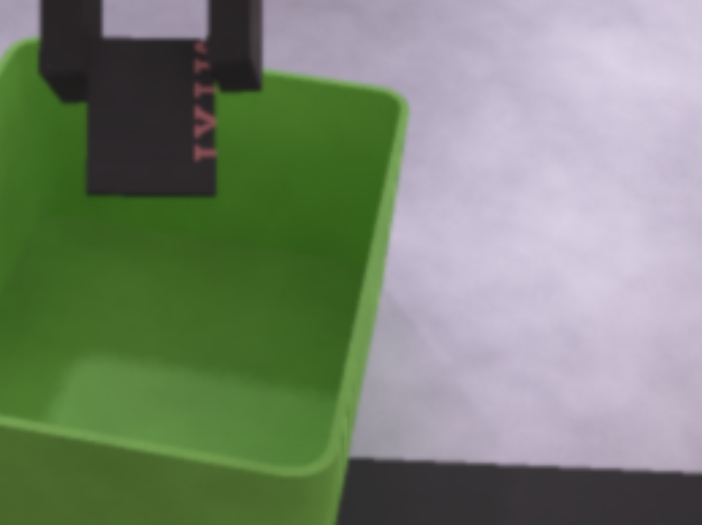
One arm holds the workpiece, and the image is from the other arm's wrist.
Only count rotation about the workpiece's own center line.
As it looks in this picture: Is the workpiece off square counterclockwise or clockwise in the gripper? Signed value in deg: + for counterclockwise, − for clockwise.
-11.5
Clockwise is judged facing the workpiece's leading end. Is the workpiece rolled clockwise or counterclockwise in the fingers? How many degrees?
Clockwise, 11.5 deg
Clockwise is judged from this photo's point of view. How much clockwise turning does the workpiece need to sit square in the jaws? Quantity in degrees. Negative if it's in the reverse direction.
-11.5
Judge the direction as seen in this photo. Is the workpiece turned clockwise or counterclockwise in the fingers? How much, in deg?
Clockwise, 11.5 deg
